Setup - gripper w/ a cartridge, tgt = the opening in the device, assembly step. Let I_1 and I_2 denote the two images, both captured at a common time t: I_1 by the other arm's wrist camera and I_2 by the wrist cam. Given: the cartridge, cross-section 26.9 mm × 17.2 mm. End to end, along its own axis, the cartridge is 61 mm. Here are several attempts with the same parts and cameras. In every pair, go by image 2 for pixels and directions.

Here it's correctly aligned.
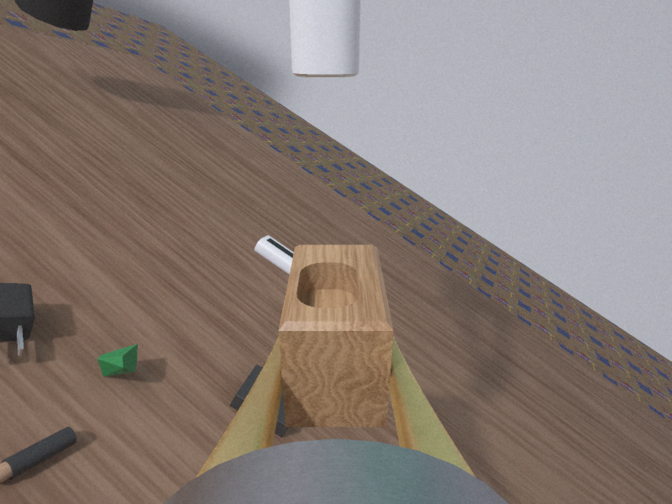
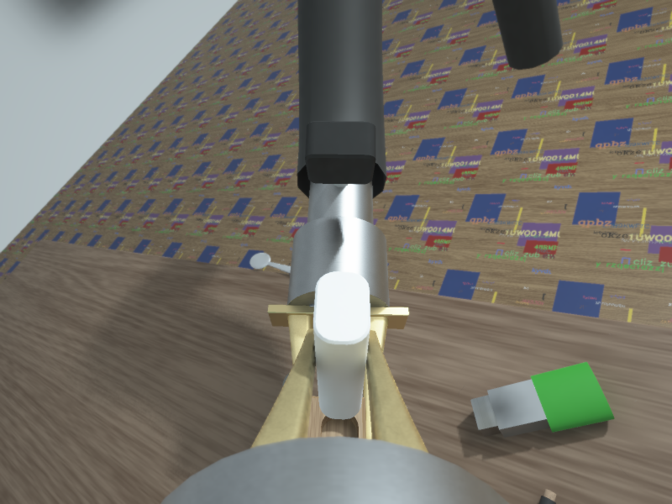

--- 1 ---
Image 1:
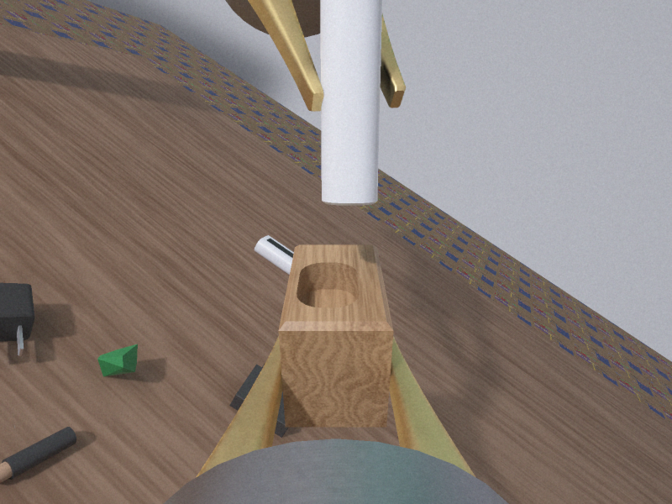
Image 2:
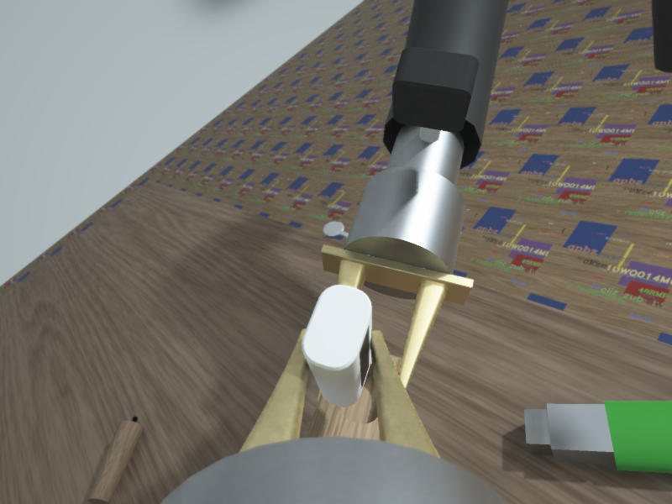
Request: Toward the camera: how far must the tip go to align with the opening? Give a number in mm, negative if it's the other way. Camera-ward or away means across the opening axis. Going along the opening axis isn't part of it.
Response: -4.8
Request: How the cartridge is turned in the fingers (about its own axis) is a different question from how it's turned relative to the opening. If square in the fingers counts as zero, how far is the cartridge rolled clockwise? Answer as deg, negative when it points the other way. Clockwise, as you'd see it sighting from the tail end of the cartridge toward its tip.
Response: 18.3
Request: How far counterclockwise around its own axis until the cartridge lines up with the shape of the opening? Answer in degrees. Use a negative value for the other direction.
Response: 2.5
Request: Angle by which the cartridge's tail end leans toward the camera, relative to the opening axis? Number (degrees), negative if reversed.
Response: 12.0
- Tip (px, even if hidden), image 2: [346, 373]
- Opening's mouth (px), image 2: [363, 391]
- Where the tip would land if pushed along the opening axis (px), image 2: [345, 399]

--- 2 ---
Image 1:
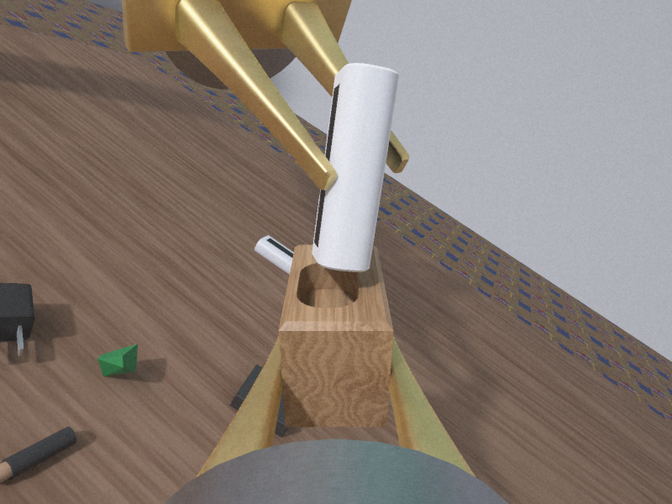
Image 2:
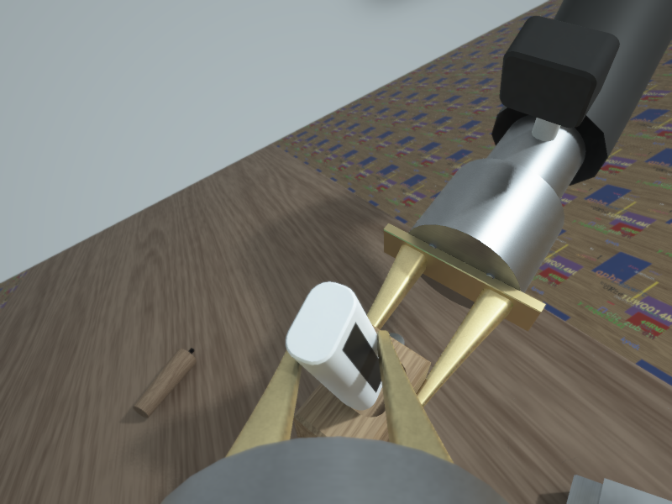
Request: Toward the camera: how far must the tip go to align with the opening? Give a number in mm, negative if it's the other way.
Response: -1.0
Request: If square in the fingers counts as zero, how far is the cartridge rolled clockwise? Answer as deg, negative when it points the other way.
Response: 25.8
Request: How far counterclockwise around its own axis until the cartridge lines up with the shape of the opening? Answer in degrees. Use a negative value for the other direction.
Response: -9.3
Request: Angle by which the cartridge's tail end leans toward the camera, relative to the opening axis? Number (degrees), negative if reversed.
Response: 10.3
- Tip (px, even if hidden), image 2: [364, 377]
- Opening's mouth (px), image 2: [375, 382]
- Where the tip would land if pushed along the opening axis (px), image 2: [364, 383]

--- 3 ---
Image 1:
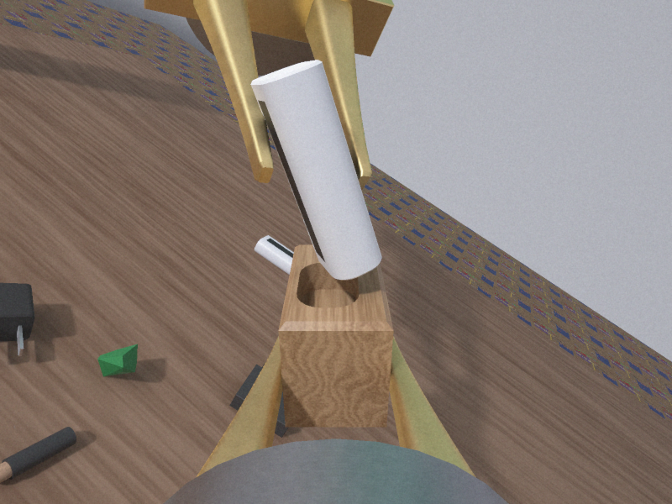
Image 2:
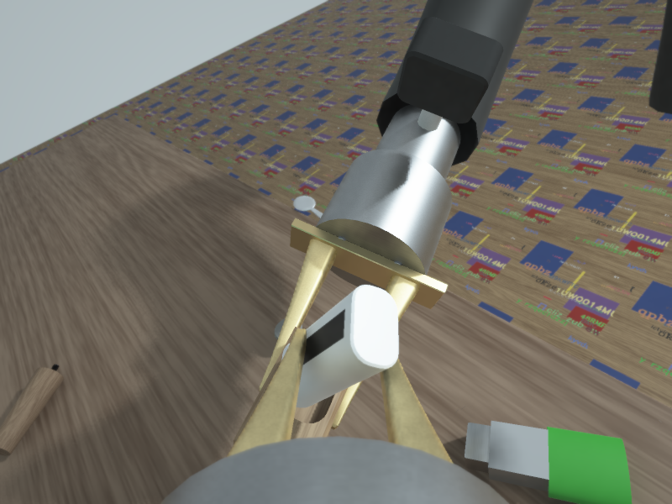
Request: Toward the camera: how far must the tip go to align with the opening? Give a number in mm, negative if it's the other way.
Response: 0.0
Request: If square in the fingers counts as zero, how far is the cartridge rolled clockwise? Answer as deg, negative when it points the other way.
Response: 2.1
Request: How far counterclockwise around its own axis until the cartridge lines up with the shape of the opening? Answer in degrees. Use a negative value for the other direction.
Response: -20.5
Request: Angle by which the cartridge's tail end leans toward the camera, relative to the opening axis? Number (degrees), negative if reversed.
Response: 0.4
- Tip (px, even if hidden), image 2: [299, 374]
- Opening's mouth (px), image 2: [312, 387]
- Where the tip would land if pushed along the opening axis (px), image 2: [296, 381]

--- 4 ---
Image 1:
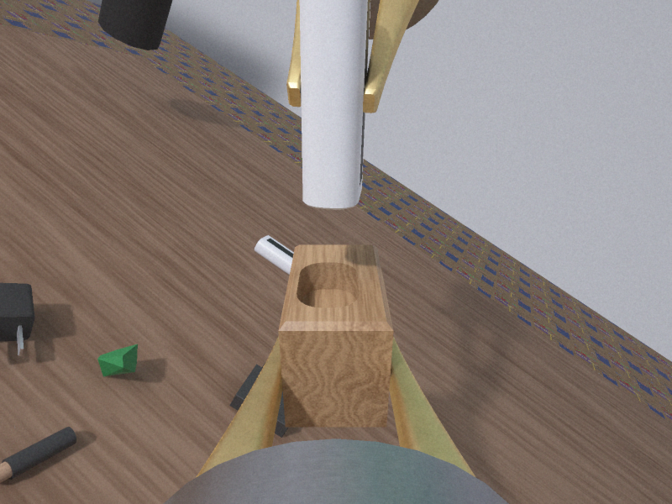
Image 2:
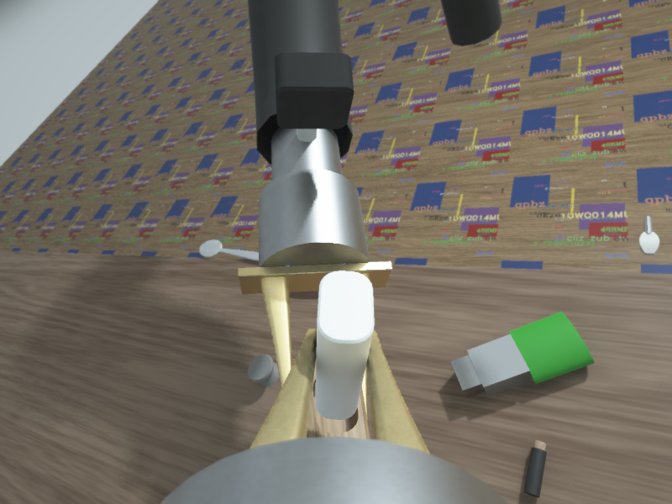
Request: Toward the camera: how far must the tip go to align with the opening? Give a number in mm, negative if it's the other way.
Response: -6.7
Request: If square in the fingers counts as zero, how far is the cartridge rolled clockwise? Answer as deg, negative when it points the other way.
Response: 0.0
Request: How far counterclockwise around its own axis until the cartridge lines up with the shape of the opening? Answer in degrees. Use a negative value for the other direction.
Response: 7.6
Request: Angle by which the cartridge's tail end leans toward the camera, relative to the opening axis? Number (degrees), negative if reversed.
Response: 0.3
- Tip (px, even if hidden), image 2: [336, 387]
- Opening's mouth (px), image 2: [335, 400]
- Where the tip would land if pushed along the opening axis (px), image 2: [332, 414]

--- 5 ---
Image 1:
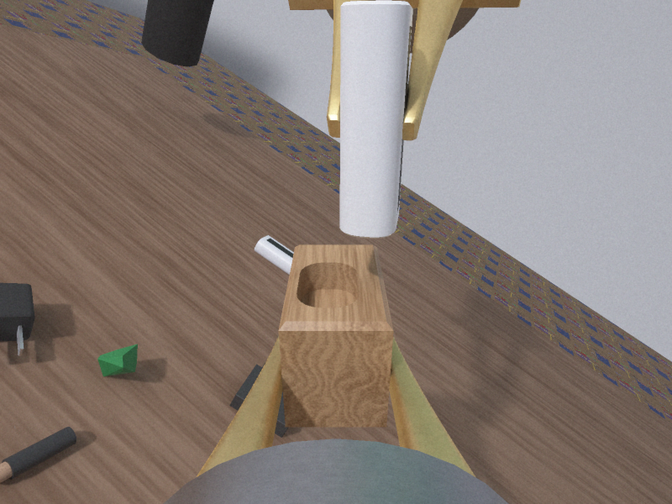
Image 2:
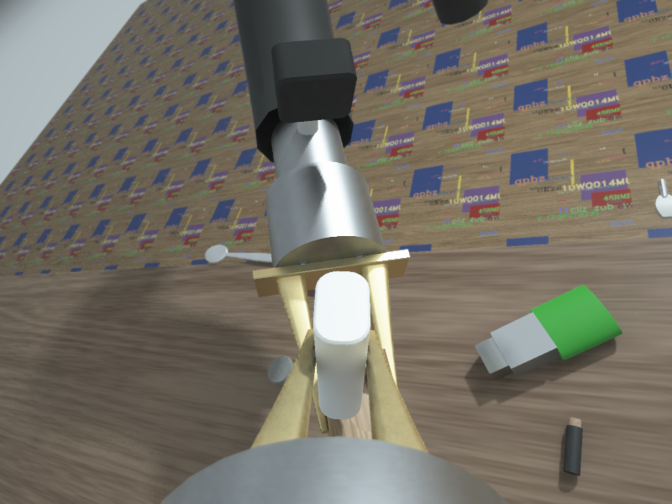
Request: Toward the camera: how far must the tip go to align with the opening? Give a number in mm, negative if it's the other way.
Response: -5.8
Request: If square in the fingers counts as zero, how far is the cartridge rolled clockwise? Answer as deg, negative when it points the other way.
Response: 0.0
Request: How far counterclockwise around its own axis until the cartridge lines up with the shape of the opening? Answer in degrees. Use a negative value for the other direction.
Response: 11.5
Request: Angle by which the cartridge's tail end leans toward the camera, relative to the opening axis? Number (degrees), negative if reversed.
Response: 0.0
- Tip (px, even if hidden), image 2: [340, 387]
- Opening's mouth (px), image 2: [368, 397]
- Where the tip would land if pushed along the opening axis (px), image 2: [340, 407]
